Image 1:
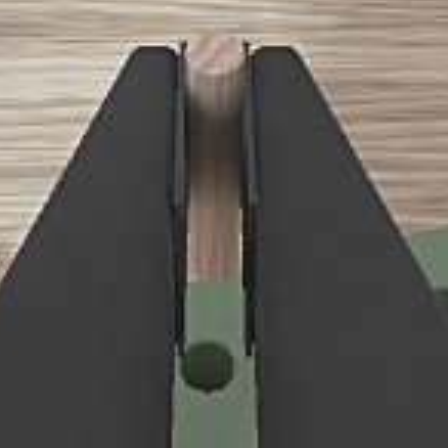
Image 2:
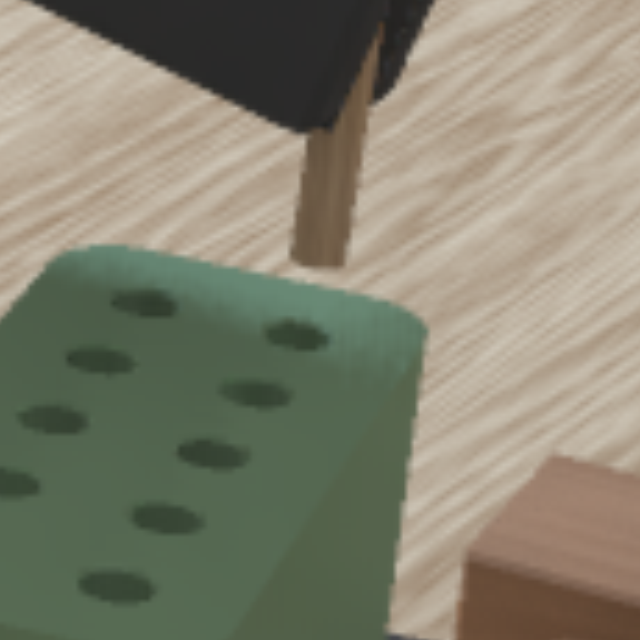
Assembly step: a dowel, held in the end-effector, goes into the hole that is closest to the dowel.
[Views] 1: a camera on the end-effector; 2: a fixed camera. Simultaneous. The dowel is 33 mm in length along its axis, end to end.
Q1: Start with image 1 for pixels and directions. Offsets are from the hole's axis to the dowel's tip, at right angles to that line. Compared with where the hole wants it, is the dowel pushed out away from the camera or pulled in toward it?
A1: Pushed out
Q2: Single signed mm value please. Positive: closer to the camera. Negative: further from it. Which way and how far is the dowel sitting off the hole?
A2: -4.5
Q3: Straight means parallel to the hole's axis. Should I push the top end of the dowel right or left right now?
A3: Right
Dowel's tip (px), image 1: (214, 262)
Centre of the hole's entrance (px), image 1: (207, 365)
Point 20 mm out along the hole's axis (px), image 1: (217, 268)
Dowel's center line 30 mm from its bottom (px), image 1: (214, 73)
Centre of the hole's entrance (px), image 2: (256, 391)
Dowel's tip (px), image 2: (317, 260)
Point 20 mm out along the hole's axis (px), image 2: (281, 183)
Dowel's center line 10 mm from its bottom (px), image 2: (334, 153)
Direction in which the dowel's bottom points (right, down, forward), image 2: [-0.13, 0.94, 0.31]
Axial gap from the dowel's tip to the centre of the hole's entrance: 14.1 mm
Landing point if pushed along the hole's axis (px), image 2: (298, 406)
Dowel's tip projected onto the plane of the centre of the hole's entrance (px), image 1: (208, 329)
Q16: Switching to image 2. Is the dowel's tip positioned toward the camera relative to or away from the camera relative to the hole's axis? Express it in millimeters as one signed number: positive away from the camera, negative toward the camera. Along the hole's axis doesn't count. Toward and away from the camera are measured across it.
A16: -2.2
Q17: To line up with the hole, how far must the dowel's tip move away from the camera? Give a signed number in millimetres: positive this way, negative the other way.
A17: +2.2
